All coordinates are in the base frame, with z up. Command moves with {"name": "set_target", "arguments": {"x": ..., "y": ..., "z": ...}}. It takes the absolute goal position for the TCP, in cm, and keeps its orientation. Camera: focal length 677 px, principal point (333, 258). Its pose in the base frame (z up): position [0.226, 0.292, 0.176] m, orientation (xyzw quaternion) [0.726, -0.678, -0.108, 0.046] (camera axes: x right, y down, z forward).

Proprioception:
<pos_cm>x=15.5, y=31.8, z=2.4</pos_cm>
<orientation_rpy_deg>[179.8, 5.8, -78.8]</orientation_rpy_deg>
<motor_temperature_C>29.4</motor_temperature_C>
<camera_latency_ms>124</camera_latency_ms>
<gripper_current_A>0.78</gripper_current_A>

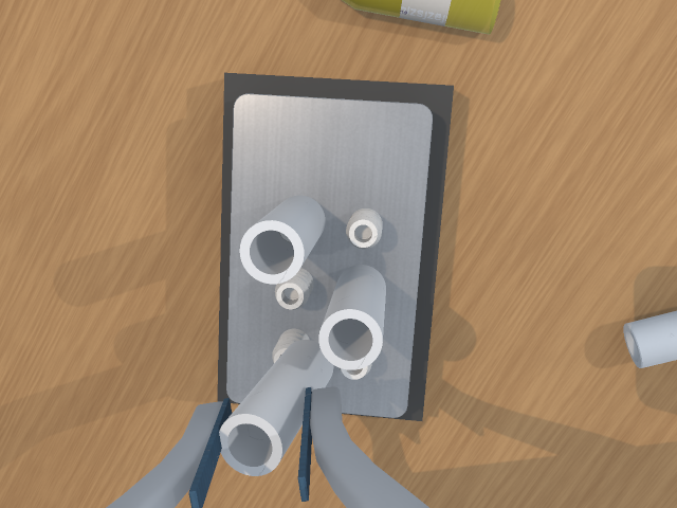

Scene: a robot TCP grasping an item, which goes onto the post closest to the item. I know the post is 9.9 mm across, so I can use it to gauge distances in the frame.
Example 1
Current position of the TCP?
x=15.5, y=31.8, z=2.4
